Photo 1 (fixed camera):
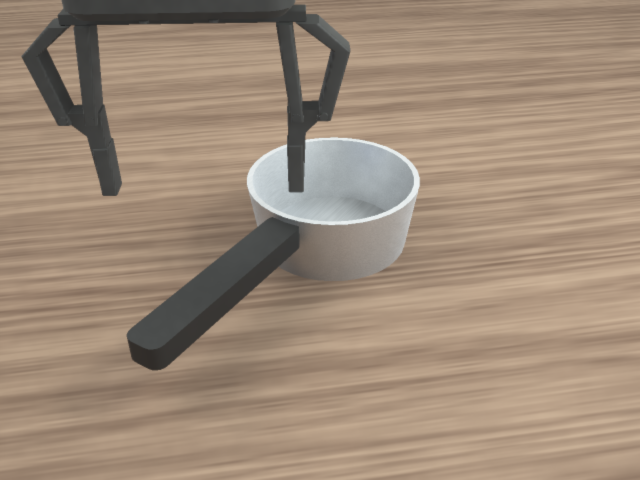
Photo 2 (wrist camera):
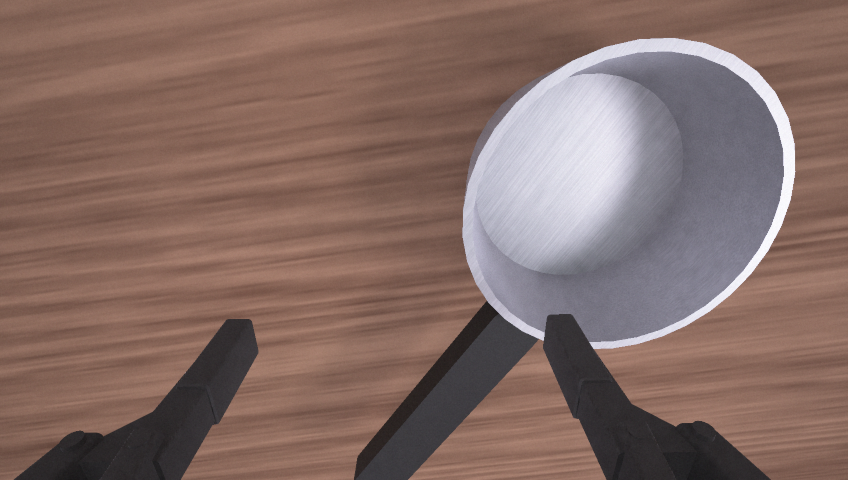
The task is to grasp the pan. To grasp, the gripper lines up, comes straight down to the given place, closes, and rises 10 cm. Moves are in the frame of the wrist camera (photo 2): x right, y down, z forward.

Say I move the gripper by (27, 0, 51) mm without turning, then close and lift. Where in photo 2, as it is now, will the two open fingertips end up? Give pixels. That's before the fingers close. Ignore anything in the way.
(358, 309) and (568, 306)

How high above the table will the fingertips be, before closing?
16 mm

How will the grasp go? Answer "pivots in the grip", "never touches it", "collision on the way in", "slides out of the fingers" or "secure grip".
collision on the way in
